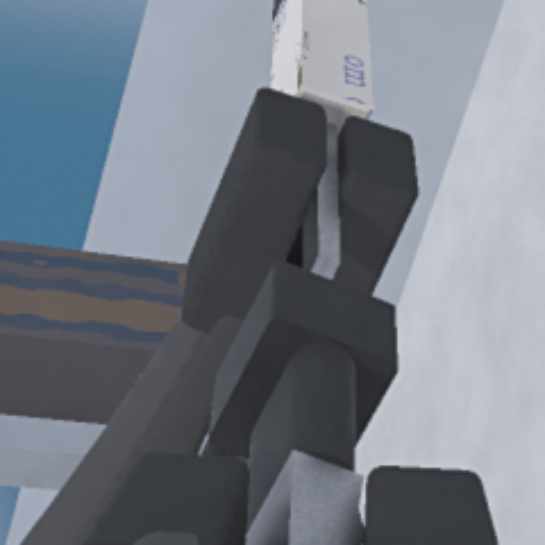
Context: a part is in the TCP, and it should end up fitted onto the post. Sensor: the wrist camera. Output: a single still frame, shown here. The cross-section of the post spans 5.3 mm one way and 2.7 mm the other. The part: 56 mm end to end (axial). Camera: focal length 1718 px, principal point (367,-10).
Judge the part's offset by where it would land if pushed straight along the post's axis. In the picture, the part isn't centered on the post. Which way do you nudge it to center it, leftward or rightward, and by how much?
Rightward, 1.7 mm

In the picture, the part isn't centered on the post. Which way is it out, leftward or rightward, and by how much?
Leftward, 1.7 mm

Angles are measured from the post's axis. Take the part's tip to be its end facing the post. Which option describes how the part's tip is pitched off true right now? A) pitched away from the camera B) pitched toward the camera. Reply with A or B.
A

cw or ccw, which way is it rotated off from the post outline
cw

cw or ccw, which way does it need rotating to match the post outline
ccw

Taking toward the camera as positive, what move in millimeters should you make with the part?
-14.5 mm
